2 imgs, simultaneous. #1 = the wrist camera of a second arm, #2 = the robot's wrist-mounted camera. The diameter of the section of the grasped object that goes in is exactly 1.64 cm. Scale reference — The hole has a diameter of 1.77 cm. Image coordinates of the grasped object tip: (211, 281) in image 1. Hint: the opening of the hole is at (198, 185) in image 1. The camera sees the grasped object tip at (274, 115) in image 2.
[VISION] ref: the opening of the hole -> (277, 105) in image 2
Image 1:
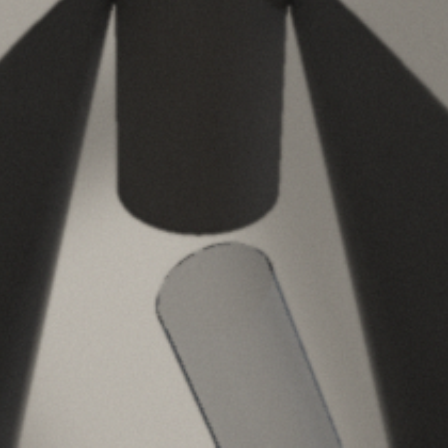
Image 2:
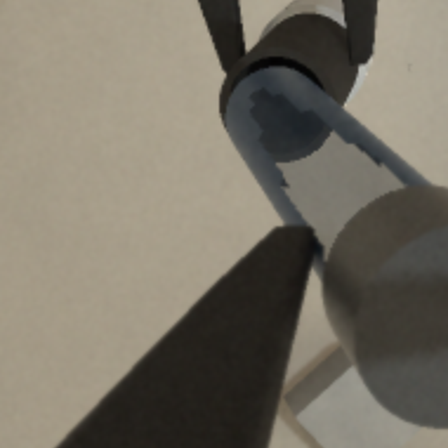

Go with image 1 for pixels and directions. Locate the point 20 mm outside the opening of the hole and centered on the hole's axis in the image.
(196, 314)

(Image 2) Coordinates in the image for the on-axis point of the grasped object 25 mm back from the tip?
(306, 151)

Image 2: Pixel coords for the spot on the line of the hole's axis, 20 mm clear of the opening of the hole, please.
(257, 134)

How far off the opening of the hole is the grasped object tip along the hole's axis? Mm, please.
13.6 mm

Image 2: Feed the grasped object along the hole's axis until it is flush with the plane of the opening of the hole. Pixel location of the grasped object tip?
(287, 97)

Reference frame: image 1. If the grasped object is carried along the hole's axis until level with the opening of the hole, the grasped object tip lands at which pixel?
(213, 191)

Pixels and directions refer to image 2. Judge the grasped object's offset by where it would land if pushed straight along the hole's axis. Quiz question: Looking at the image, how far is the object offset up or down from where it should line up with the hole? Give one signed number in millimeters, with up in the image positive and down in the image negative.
+1.6 mm

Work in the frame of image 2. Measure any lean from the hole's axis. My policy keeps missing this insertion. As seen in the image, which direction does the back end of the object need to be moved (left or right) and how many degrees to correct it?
Left, 19.9 degrees

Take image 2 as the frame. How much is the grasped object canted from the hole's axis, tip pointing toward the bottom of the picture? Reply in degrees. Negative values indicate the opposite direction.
+0.6

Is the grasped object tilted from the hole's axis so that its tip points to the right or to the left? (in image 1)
left

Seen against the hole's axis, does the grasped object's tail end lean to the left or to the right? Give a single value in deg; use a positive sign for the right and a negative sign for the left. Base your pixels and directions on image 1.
+19.8
